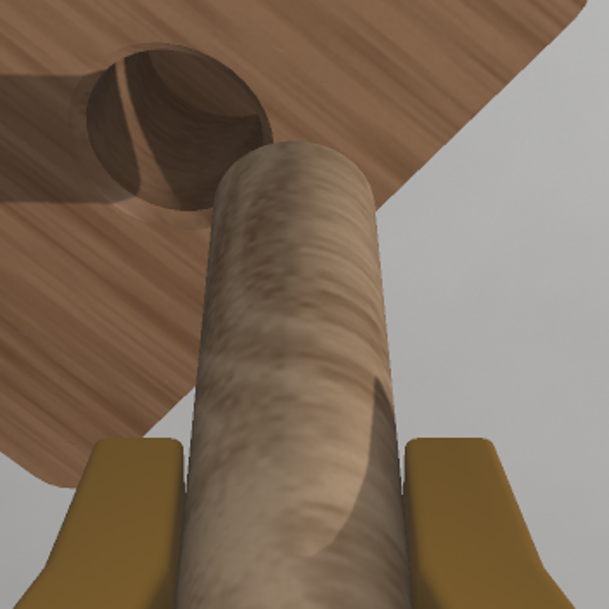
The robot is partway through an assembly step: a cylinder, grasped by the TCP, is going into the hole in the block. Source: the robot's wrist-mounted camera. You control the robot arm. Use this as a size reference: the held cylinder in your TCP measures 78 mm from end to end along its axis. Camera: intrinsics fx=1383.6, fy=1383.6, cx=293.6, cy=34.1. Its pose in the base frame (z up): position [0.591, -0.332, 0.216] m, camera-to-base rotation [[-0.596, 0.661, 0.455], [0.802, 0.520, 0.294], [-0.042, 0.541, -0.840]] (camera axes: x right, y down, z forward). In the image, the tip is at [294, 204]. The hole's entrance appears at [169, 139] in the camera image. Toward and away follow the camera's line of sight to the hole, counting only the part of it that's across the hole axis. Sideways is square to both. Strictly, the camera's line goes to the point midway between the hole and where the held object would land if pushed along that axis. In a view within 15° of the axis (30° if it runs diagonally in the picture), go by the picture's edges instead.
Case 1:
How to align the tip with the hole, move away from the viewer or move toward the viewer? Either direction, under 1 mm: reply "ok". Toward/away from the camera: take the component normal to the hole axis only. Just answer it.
away
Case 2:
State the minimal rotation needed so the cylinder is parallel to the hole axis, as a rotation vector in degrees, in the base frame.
[9, 7, 1]
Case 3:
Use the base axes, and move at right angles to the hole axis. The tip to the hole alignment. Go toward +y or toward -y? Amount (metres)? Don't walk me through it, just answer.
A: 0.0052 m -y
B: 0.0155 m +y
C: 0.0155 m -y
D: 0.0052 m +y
C
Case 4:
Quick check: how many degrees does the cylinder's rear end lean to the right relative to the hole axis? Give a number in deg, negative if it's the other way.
11
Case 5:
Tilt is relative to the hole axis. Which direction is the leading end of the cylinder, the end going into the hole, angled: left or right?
left
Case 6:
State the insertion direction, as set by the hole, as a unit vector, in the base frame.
[0.00, 0.20, -0.98]
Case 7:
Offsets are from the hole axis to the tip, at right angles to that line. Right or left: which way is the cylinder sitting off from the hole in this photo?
right
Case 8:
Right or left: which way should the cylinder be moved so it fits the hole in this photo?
left
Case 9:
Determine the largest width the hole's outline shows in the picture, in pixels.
186
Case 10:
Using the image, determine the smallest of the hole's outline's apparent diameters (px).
153
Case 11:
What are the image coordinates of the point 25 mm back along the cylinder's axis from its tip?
[294, 325]
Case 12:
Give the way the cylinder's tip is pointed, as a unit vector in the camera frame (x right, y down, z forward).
[0.00, -0.43, 0.90]
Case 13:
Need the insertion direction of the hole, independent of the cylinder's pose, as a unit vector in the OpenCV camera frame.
[0.20, -0.42, 0.88]
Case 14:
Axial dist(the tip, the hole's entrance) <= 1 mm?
no
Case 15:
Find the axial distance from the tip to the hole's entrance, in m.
0.0151
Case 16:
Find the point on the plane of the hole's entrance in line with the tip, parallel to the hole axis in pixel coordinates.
[316, 146]
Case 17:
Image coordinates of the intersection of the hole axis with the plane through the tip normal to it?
[137, 195]
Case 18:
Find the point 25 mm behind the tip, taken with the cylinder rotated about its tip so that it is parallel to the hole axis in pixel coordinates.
[248, 322]
